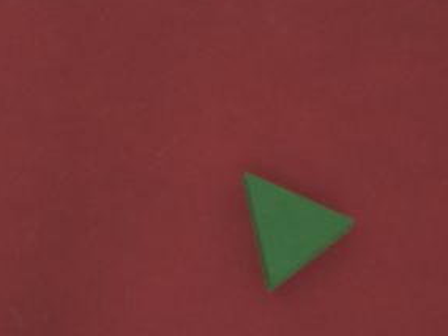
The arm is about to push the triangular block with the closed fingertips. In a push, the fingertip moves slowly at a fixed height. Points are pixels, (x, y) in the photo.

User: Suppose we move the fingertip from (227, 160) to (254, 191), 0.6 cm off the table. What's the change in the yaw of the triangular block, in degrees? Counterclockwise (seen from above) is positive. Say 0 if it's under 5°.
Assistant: 0
